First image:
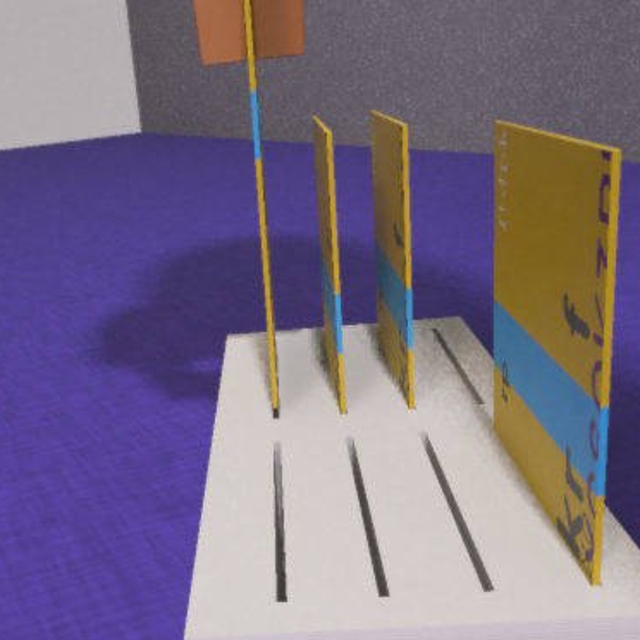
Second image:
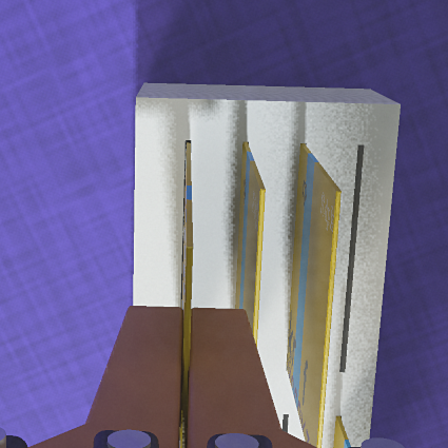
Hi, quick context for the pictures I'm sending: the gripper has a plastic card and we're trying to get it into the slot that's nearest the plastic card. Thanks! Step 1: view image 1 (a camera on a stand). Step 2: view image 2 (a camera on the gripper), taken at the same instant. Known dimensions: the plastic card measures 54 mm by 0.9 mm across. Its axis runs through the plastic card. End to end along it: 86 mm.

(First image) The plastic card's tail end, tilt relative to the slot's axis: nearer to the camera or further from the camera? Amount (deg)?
0 degrees
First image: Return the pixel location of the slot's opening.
(275, 375)
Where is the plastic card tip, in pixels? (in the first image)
(274, 365)
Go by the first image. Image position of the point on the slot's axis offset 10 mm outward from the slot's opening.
(271, 330)
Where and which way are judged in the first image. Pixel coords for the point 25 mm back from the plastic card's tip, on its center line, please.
(266, 251)
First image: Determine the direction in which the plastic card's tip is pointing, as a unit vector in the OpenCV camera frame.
[0.10, 0.93, 0.34]
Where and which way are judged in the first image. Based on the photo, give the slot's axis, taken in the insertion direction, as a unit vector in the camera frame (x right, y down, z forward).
[0.10, 0.94, 0.34]
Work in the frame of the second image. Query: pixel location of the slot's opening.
(184, 258)
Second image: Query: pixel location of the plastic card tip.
(185, 260)
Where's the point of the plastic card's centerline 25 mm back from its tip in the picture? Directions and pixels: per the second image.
(184, 295)
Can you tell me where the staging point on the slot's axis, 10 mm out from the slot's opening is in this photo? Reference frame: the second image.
(184, 270)
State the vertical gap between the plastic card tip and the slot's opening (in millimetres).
2 mm
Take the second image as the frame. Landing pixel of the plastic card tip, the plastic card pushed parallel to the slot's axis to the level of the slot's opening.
(185, 258)
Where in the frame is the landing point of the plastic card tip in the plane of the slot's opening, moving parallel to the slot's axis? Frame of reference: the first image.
(275, 375)
